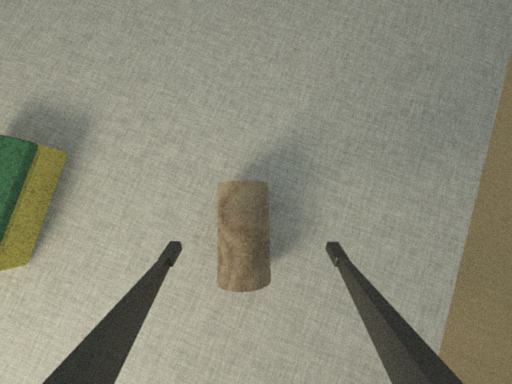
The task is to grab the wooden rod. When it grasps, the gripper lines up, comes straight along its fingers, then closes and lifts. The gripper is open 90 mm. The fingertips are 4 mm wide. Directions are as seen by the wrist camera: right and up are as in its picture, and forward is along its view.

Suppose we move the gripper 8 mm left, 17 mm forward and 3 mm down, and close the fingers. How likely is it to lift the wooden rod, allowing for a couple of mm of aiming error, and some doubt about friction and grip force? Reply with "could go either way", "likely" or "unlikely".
could go either way

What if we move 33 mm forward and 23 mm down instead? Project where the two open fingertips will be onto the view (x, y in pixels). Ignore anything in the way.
(199, 260) and (309, 260)

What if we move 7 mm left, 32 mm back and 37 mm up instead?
(136, 183) and (339, 184)

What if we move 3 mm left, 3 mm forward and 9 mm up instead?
(179, 230) and (318, 230)

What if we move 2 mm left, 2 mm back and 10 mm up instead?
(176, 230) and (323, 230)
